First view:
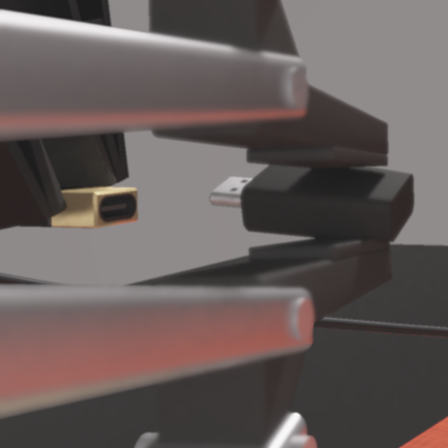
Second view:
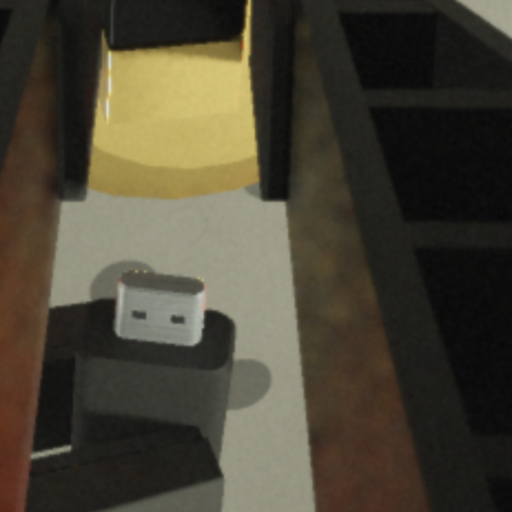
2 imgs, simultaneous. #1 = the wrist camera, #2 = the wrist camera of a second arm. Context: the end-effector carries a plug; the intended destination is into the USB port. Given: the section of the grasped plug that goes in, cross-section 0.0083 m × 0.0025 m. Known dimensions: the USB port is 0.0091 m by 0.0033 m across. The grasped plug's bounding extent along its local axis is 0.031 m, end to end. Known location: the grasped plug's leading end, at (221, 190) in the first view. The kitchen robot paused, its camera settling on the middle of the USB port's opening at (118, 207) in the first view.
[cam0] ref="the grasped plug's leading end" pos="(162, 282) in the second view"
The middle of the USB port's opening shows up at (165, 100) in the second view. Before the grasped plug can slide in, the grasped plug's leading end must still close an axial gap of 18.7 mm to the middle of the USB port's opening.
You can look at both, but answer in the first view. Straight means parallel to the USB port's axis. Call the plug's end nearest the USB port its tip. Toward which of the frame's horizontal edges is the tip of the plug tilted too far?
Toward the top edge

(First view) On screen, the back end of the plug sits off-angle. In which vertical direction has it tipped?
Down

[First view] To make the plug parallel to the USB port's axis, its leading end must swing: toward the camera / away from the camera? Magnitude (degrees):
0°

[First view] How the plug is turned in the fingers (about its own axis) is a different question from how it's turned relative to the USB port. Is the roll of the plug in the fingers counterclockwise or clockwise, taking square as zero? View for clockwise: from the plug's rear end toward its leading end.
Counterclockwise

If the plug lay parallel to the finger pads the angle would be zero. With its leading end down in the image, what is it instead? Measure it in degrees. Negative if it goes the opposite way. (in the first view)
-6

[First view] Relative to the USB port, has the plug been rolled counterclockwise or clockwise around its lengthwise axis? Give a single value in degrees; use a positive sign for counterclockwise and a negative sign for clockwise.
19
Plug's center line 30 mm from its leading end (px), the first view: (396, 206)
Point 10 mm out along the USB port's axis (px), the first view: (172, 208)
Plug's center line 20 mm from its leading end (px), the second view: (149, 420)
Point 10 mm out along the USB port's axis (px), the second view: (159, 188)
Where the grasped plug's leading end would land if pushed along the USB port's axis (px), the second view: (174, 122)
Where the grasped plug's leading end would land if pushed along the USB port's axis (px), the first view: (118, 189)

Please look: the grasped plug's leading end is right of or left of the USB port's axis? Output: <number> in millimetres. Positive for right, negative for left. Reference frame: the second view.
1
